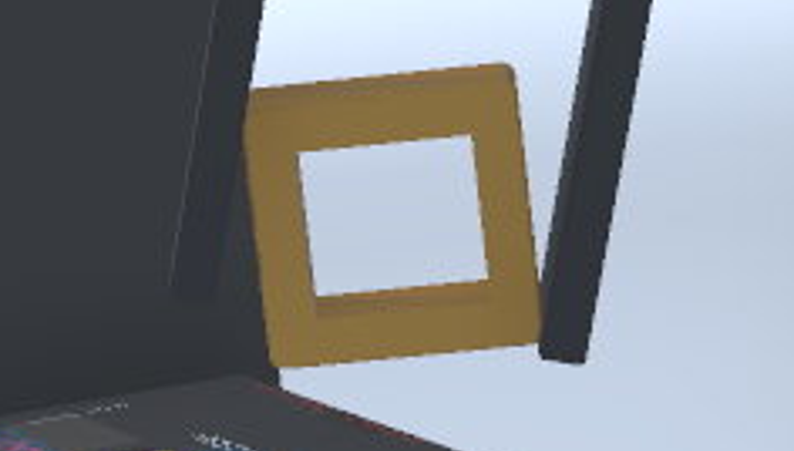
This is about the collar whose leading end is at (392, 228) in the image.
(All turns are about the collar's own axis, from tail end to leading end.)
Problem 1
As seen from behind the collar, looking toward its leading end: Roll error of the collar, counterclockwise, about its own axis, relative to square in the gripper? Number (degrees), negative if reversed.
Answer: -16

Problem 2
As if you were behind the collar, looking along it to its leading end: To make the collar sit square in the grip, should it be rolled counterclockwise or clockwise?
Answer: Counterclockwise

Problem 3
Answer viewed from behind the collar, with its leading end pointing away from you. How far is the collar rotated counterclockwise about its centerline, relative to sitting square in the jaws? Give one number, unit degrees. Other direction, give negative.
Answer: -16
